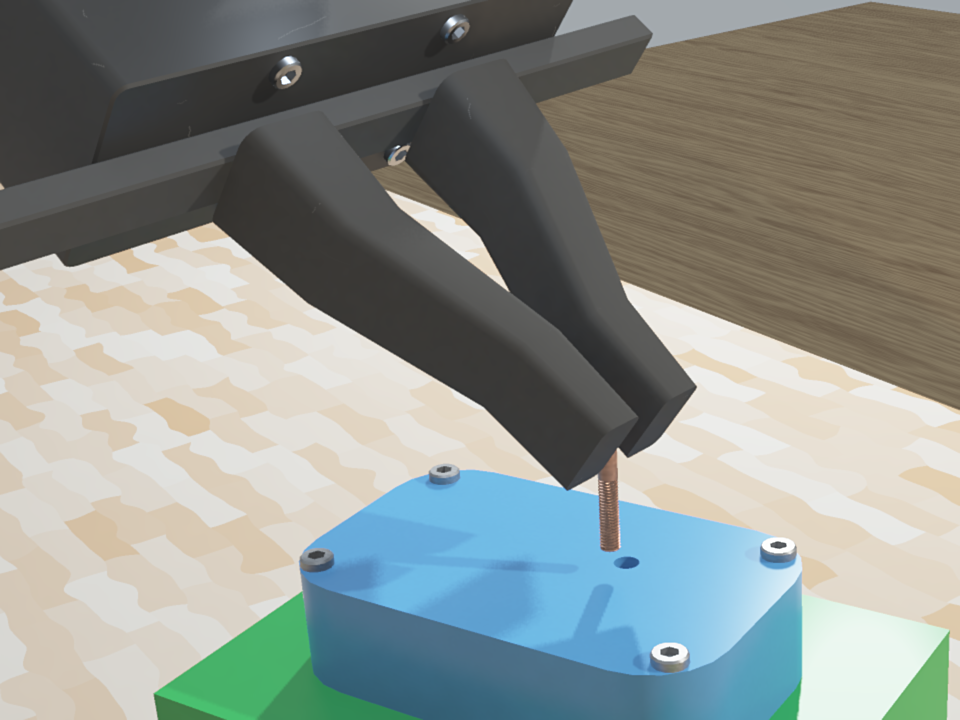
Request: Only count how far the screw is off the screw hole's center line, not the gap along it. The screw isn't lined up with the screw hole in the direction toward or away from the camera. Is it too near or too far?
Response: Too near
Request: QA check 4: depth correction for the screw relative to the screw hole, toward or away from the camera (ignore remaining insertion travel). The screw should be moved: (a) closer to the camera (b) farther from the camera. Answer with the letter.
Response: b
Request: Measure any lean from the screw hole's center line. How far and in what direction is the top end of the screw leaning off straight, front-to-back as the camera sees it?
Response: 3.9° away from the camera
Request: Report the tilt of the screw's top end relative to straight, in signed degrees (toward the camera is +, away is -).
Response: -3.9°
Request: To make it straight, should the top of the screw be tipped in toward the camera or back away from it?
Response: It should be tipped 3.9 degrees in toward the camera.
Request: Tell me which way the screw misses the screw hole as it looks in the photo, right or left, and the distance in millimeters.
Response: Left, 2.3 millimeters
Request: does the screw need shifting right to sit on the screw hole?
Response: yes
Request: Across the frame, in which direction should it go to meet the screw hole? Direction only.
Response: right
